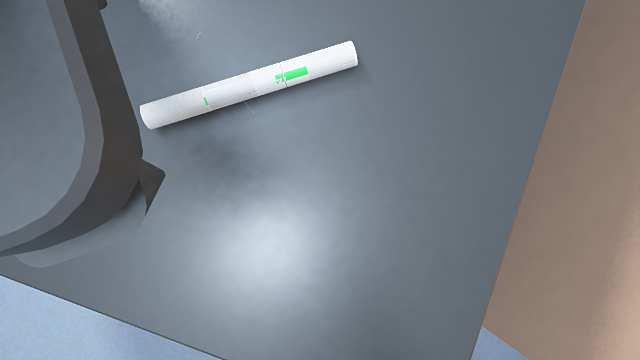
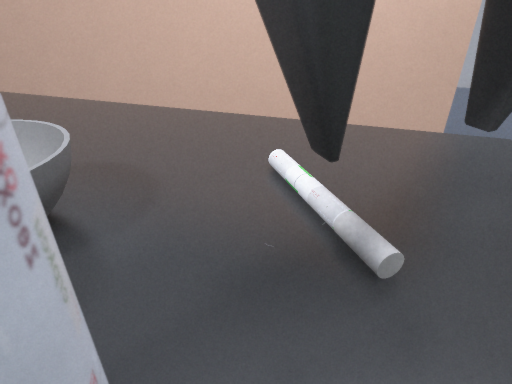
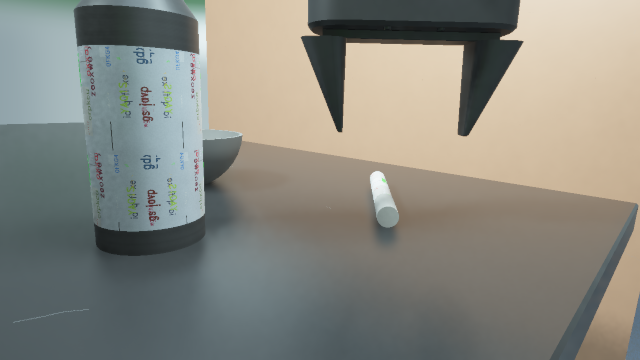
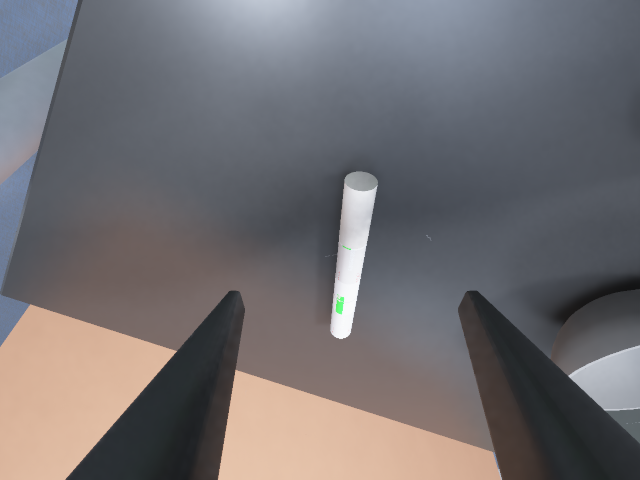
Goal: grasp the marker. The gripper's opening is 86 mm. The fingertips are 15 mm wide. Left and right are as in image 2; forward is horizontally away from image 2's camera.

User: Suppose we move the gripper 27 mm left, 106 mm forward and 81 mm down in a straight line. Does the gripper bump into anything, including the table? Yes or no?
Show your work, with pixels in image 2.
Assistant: Path of the gripper's tip: (409, 140) to (305, 185)
Height above the table: 68 mm to -12 mm
After 115 mm, a finger hits the table at (258, 189).
Answer: Yes
